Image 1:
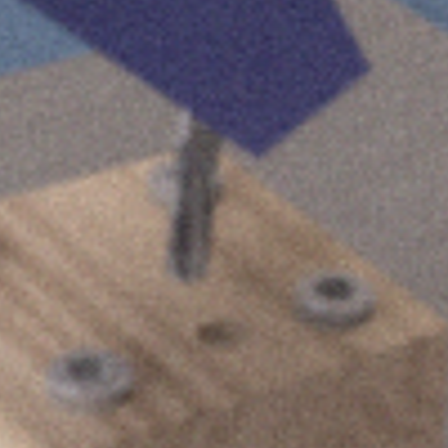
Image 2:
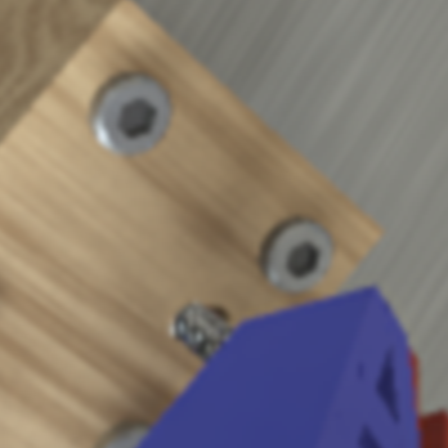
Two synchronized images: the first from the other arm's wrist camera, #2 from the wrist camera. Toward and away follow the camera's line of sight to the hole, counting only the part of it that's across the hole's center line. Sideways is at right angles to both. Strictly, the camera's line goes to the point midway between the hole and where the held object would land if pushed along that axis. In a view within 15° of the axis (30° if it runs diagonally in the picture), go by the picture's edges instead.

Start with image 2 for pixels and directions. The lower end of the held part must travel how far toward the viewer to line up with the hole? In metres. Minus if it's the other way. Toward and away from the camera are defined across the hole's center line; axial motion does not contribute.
-0.0039

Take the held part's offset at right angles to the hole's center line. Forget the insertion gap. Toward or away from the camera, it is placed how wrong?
Too much toward the camera
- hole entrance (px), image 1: [223, 334]
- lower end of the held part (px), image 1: [186, 272]
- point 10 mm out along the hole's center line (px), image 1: [229, 197]
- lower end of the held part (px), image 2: [189, 320]
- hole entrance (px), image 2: [210, 327]
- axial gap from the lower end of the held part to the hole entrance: 0.0027 m
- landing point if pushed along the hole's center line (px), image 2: [171, 305]
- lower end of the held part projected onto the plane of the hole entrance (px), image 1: [184, 308]
